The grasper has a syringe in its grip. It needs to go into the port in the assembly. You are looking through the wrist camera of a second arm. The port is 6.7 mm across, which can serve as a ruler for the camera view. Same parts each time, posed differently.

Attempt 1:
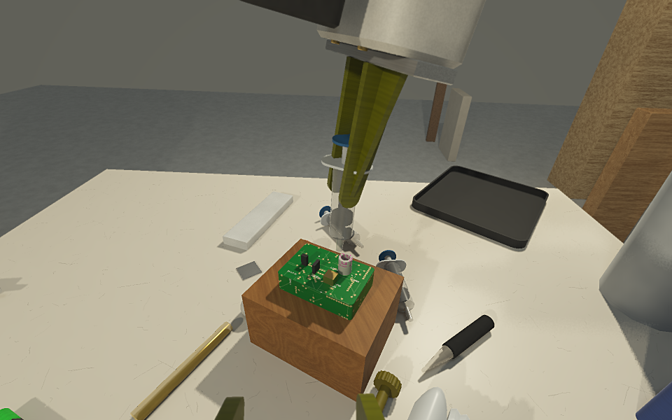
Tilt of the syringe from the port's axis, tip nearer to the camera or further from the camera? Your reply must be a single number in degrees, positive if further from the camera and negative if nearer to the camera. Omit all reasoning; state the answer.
-1
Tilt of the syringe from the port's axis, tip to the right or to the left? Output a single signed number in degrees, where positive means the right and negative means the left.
-2
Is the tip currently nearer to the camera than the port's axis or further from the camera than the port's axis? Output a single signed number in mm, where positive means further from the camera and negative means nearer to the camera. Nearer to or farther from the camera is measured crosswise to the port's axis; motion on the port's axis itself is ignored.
5.0
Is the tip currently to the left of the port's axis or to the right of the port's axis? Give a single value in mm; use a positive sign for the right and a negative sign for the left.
-4.8
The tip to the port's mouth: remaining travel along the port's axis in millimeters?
2.5 mm

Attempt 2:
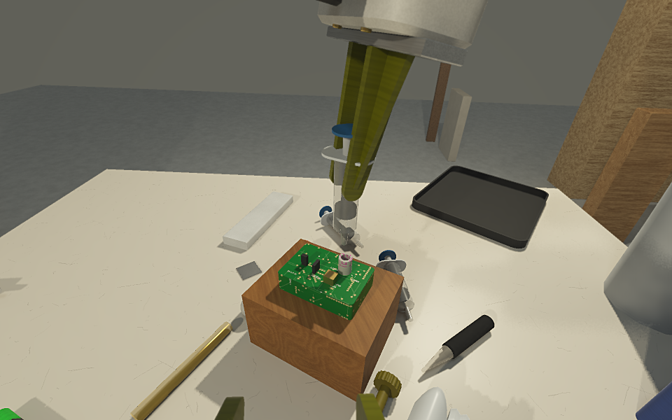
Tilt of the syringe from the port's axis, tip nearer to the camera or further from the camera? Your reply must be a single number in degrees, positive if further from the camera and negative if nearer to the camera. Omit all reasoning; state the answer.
2
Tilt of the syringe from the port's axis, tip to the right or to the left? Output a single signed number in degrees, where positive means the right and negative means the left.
0
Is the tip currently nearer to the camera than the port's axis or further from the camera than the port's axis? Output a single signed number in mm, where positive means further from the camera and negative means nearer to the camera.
3.6
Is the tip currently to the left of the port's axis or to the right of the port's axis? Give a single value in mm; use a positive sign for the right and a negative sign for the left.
-1.7
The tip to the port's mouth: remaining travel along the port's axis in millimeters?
10.0 mm
